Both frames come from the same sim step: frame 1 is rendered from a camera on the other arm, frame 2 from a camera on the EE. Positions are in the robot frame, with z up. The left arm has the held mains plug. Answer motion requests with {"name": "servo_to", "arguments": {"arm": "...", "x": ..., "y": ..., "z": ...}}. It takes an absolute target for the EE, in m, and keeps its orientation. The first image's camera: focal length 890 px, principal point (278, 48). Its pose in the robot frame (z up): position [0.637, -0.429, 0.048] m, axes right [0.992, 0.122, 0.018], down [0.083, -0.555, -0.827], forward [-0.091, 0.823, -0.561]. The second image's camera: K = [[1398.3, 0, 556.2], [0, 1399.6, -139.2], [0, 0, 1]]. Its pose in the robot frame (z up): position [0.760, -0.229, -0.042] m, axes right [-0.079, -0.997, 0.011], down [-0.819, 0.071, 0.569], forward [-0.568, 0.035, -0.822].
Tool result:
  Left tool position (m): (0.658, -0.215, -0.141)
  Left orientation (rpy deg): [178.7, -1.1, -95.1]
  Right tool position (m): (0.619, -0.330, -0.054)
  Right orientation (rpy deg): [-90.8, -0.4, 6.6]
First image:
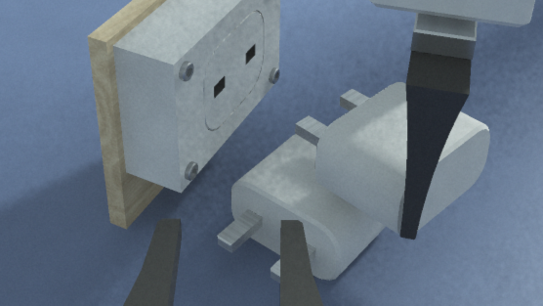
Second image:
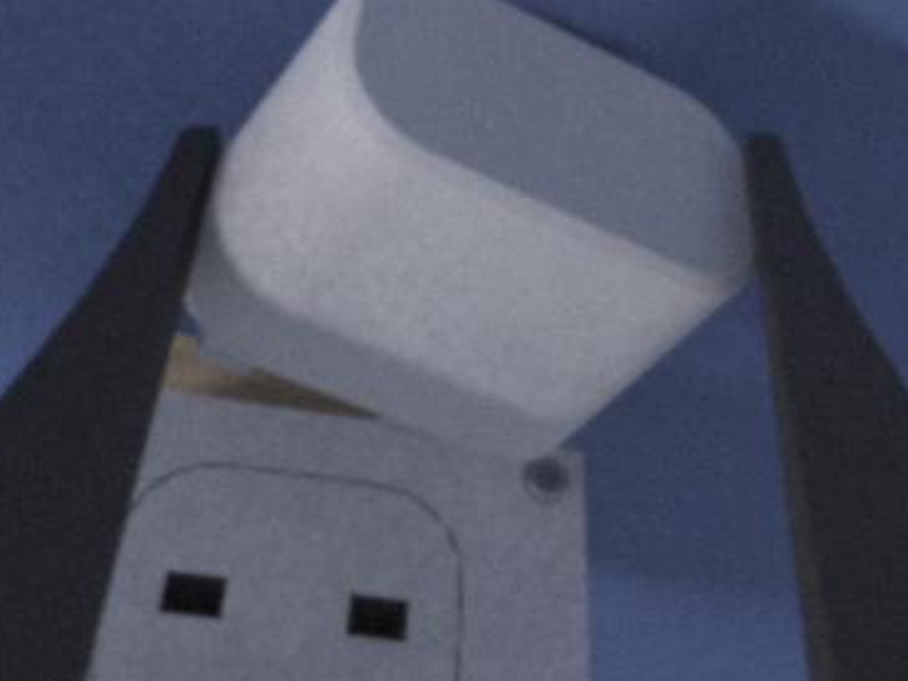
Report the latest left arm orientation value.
[178.7, -1.1, -95.1]
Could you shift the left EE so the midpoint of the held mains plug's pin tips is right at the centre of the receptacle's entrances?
{"name": "servo_to", "arguments": {"arm": "left", "x": 0.627, "y": -0.207, "z": -0.133}}
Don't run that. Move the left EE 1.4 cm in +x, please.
{"name": "servo_to", "arguments": {"arm": "left", "x": 0.672, "y": -0.215, "z": -0.141}}
